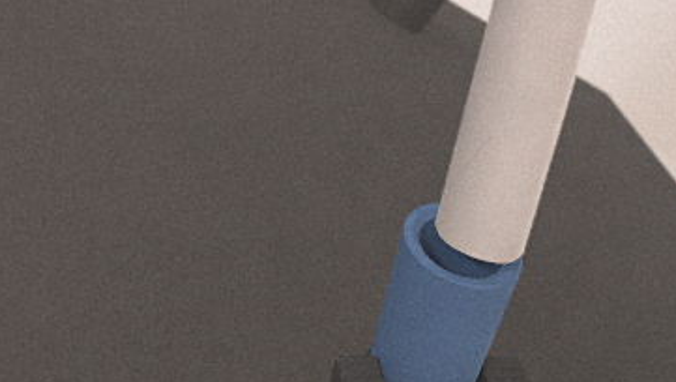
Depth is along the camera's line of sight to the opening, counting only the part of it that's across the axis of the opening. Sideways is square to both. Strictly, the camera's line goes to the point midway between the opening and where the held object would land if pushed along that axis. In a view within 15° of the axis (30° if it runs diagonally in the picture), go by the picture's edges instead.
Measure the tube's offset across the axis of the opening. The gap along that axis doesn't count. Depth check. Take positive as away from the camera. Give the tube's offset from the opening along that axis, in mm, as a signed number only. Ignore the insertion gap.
-6.3
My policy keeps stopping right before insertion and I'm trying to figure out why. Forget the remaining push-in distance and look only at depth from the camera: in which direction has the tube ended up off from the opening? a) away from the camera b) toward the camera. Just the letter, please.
b
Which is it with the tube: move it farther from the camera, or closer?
Move it farther from the camera, 6.3 mm.
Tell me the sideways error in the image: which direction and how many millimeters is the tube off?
Right, 1.8 mm
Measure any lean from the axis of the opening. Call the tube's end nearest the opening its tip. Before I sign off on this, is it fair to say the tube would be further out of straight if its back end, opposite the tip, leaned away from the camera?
Yes
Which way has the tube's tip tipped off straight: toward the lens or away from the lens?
Toward the lens, by 19°.
